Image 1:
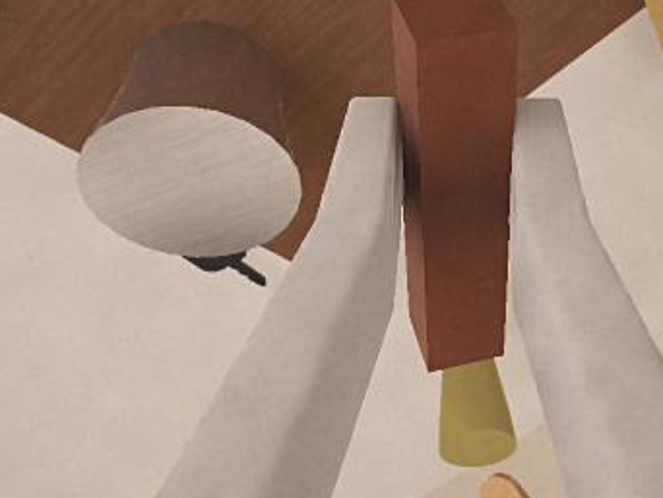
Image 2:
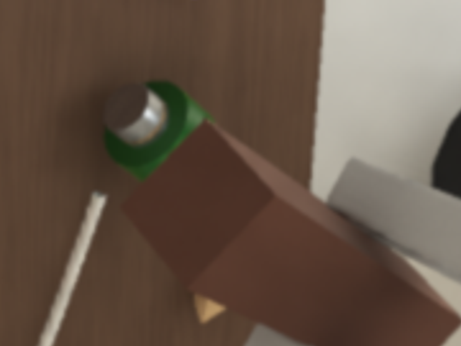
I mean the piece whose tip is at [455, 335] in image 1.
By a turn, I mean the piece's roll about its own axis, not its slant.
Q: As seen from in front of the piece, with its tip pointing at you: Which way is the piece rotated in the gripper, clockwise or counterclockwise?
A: clockwise
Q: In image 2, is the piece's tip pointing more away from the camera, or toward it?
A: toward
